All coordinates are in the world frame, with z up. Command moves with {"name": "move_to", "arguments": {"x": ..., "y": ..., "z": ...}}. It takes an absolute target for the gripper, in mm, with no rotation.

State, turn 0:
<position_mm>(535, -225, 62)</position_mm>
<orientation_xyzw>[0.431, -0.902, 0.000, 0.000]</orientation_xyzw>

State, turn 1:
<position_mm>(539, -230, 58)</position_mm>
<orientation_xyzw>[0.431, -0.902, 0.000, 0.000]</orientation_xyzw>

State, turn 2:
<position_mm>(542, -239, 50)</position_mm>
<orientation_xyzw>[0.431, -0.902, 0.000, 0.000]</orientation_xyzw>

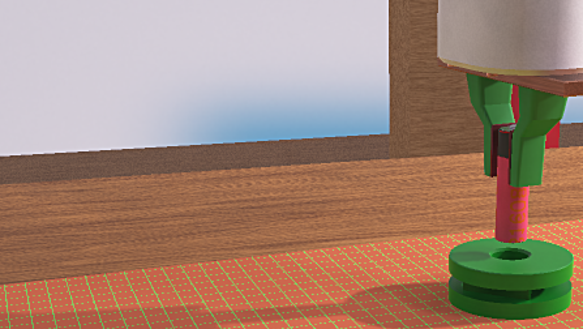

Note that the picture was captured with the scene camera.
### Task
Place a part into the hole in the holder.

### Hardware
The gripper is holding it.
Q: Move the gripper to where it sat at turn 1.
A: {"name": "move_to", "arguments": {"x": 539, "y": -230, "z": 58}}

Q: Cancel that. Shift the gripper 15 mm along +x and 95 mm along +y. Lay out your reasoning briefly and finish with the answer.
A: Now at (542, -239, 50)
Move by (15, 95, 0)
x: 542 + 15 = 557
y: -239 + 95 = -144
z: 50 + 0 = 50
Final answer: {"name": "move_to", "arguments": {"x": 557, "y": -144, "z": 50}}
